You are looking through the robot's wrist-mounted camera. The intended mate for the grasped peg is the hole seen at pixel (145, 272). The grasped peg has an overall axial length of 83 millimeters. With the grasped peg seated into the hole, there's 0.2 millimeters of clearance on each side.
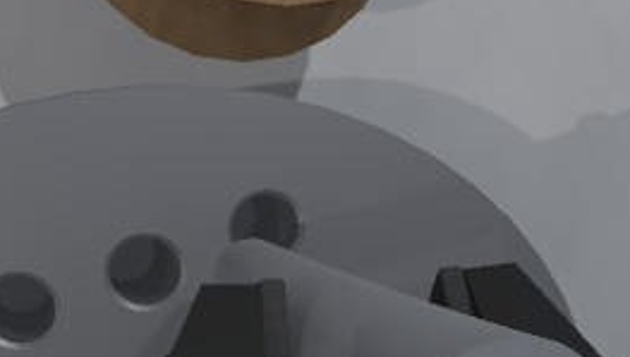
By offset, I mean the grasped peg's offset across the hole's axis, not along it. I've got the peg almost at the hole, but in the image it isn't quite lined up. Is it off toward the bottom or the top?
top
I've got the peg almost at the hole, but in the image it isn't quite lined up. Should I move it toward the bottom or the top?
bottom
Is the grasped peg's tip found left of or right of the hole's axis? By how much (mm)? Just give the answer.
Right, 13.4 mm
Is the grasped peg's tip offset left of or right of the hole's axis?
Right
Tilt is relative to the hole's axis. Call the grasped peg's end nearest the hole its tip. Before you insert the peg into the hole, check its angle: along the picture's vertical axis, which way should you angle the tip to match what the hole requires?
Up
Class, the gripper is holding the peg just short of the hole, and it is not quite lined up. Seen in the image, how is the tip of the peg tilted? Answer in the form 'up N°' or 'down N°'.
down 2°
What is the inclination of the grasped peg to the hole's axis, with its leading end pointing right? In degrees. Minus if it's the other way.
8
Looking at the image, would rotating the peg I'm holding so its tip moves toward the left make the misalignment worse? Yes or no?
No
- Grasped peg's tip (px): [251, 273]
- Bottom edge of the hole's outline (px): [145, 306]
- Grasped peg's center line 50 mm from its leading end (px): [332, 333]
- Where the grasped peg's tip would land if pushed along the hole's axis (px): [235, 265]
